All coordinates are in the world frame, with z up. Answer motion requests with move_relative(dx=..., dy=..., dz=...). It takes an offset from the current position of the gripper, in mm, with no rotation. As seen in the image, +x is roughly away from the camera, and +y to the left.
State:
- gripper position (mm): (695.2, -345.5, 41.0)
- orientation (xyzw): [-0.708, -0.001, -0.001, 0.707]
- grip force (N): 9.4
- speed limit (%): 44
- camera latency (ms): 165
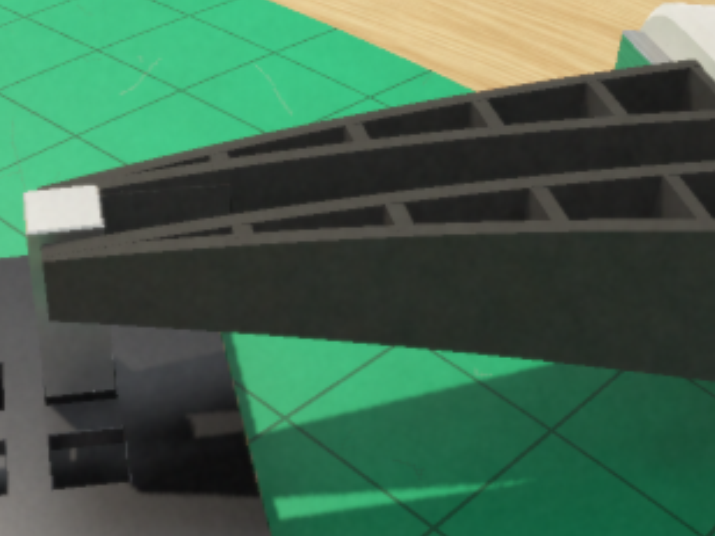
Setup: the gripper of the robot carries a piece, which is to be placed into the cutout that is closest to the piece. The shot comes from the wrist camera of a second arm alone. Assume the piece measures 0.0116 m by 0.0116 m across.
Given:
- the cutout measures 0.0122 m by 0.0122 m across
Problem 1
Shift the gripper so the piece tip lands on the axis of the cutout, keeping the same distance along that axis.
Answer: move_relative(dx=-0.1, dy=-0.1, dz=0.0)
